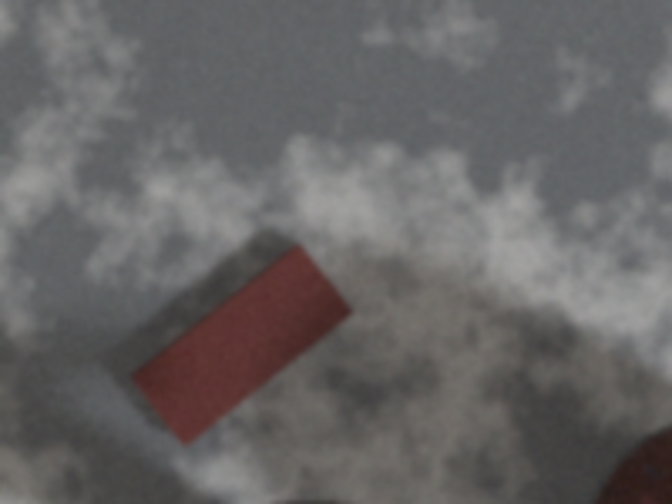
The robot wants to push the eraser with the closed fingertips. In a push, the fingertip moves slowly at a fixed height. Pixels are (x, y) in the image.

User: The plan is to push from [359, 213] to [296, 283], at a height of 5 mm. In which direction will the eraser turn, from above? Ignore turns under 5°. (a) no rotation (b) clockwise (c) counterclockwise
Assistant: a
